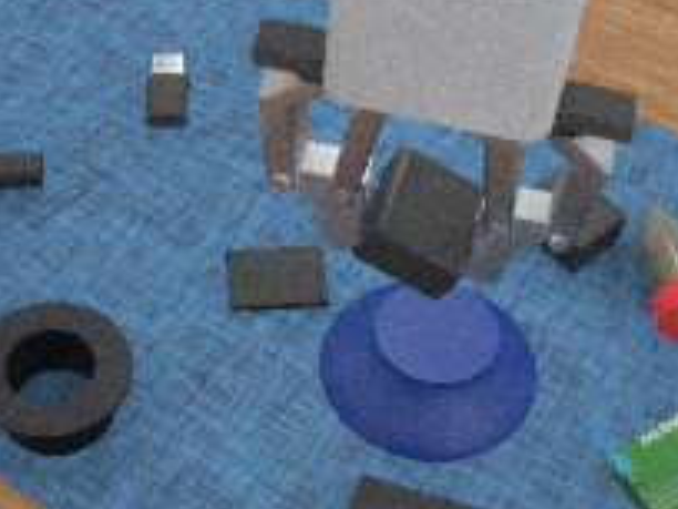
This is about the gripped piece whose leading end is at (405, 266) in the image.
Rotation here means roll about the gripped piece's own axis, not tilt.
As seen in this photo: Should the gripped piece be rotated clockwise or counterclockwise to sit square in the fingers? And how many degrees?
21 degrees counterclockwise
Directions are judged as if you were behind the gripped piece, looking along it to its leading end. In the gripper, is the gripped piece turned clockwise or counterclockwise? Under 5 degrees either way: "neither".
counterclockwise
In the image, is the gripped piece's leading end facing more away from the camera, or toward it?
toward
